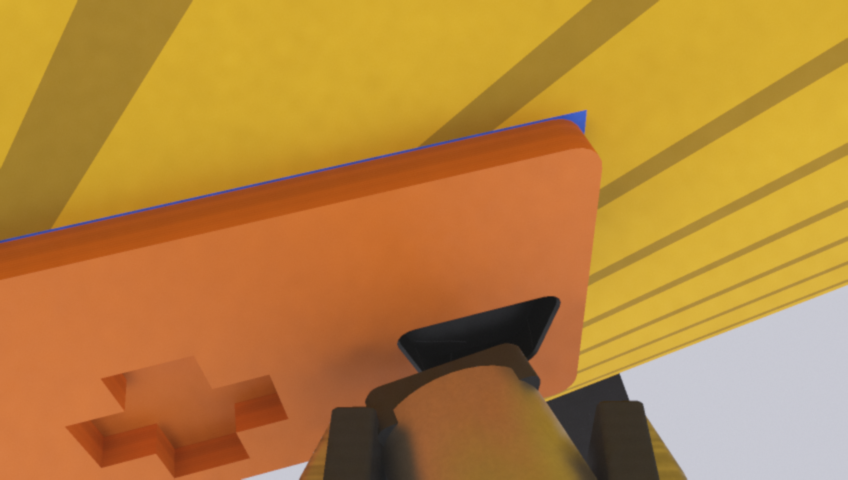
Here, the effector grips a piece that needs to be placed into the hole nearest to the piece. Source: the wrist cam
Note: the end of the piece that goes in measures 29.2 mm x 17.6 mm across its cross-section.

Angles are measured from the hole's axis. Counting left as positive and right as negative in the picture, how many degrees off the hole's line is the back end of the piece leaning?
-7°
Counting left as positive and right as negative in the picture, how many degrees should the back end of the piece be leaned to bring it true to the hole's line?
7°
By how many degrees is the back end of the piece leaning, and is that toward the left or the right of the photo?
7°, toward the right.
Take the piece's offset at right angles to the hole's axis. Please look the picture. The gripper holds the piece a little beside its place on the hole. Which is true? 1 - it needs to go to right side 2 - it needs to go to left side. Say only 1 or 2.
1
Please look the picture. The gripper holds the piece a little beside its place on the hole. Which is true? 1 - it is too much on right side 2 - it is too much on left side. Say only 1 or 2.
2
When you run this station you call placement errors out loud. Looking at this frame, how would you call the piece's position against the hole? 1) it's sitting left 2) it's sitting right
1
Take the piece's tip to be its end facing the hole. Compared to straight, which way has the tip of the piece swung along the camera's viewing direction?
Away from the camera
